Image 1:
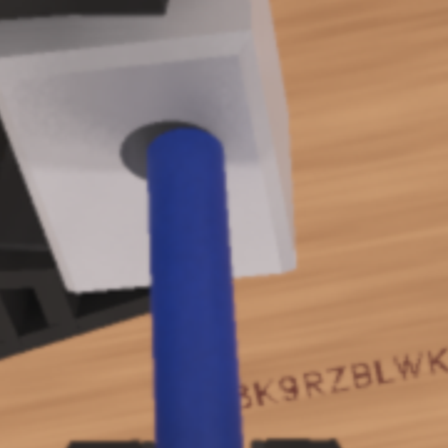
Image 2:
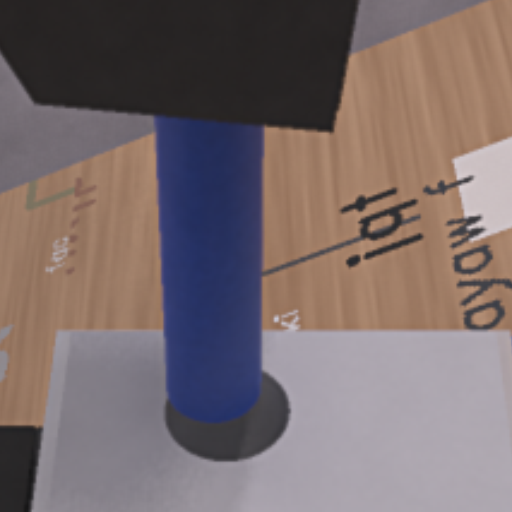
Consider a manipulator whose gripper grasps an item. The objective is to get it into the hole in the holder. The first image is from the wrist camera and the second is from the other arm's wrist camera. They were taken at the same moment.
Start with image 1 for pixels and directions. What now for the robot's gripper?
Shift the item 1.1 mm left and 1.1 mm away from the camera. Then guide it straight in.
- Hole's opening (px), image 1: [170, 153]
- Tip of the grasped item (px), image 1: [185, 147]
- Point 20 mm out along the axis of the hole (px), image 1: [170, 375]
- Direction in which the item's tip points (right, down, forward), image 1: [-0.04, -0.79, 0.61]
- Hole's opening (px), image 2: [227, 410]
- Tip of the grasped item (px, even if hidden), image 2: [213, 392]
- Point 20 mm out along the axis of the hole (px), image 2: [218, 178]
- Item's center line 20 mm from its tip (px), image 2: [209, 151]
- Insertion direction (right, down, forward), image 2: [0.00, 0.75, 0.66]
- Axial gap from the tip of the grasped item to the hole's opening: 0.2 mm
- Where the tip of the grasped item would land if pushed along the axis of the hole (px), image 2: [214, 395]
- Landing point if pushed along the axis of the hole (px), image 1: [185, 144]
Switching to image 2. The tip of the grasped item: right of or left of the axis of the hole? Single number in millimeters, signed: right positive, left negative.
-0.8
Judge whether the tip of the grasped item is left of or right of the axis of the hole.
Left
